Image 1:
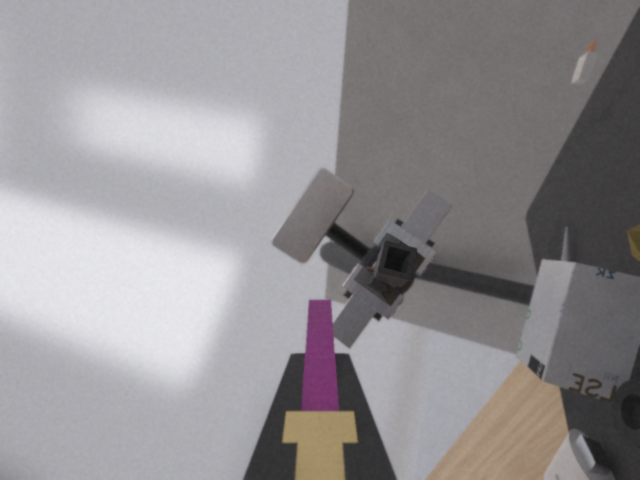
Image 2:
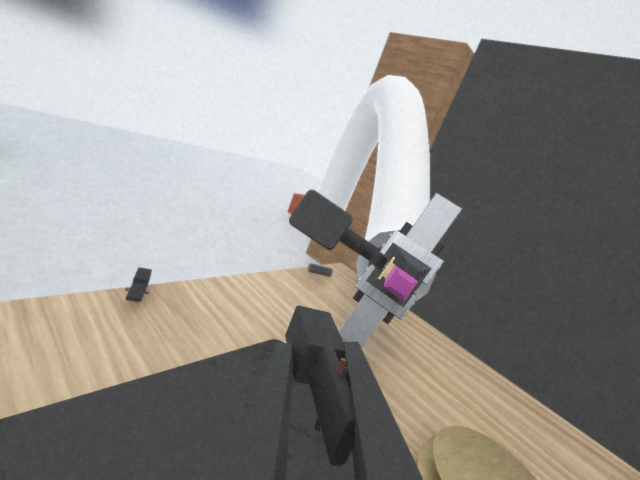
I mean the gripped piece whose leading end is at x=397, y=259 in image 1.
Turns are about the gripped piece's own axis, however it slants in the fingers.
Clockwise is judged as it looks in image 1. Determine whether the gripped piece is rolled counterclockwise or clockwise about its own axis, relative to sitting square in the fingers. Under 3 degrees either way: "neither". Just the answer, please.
Counterclockwise
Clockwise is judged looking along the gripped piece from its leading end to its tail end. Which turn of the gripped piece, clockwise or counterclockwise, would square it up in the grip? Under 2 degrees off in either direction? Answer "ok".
Clockwise
